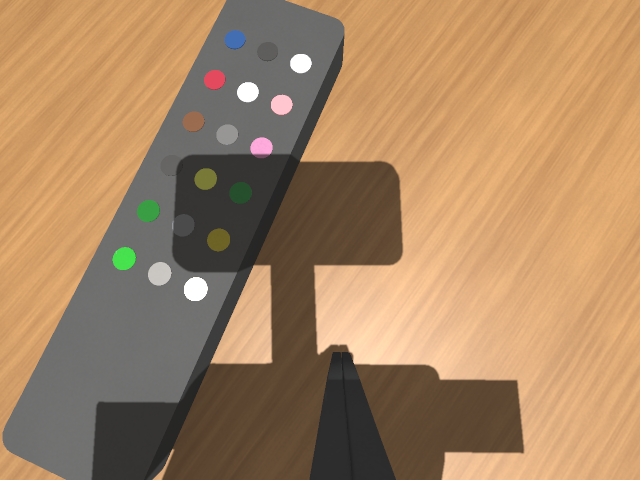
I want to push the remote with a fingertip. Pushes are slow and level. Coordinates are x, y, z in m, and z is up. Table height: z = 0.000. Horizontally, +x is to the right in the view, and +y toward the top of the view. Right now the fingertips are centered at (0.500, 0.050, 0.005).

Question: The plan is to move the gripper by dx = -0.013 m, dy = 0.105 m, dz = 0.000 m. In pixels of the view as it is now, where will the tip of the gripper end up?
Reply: (303, 63)

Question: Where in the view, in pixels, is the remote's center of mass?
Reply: (198, 220)

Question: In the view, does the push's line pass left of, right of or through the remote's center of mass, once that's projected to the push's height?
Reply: Right of it

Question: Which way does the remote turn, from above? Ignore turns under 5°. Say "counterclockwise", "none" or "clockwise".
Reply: counterclockwise
